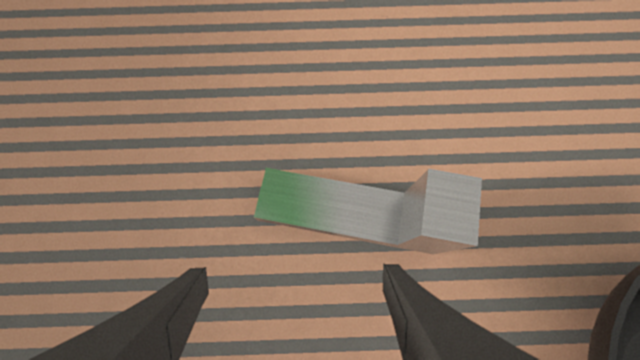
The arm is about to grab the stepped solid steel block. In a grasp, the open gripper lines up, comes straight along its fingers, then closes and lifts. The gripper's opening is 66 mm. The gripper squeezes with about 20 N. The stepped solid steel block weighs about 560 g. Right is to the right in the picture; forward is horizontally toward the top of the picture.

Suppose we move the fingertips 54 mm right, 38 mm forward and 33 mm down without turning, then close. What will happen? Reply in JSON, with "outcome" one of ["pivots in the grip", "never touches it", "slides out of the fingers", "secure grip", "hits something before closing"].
{"outcome": "secure grip"}

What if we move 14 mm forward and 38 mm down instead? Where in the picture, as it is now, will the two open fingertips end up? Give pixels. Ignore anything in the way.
(235, 250) and (367, 248)

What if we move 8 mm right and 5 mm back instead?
(228, 295) and (405, 291)

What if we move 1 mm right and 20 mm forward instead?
(214, 228) and (381, 225)

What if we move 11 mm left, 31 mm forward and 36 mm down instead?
(215, 215) and (345, 212)

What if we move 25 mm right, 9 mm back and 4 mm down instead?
(274, 303) and (447, 300)
